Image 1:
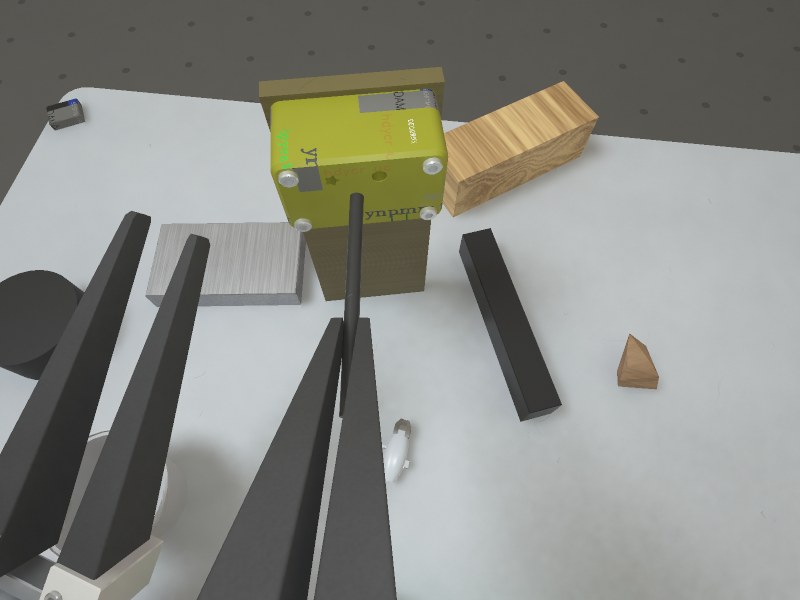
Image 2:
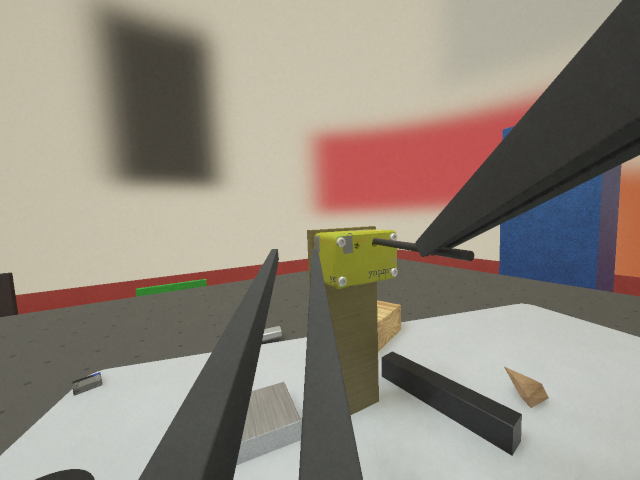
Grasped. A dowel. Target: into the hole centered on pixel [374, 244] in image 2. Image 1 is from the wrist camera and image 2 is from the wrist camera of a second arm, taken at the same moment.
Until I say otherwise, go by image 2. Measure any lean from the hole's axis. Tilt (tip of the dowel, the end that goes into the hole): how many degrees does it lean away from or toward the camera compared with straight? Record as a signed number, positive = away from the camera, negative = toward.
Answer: 6°
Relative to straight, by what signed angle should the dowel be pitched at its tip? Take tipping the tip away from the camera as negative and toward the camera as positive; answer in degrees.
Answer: +6°
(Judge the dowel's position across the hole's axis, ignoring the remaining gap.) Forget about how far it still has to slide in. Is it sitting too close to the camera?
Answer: Yes
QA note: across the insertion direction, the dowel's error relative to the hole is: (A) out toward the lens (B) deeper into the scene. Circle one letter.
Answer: A
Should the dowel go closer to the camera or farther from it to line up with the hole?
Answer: Farther
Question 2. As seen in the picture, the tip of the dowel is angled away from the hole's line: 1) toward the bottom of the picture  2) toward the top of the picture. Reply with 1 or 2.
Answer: 2
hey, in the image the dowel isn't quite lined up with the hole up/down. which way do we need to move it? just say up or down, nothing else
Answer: down
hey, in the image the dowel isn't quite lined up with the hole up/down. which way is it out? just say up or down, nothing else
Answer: up
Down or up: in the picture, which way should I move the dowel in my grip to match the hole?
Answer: down
